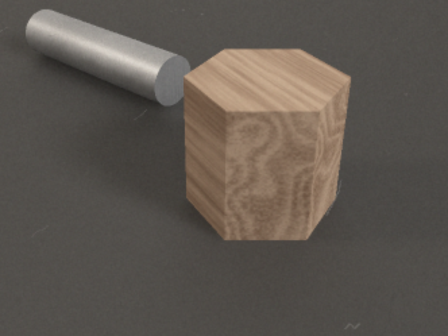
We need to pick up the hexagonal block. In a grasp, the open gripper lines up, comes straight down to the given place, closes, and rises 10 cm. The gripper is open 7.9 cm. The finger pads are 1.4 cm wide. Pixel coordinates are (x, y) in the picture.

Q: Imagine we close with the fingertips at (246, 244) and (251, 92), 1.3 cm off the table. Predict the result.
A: It's held firmly, and lifts cleanly.
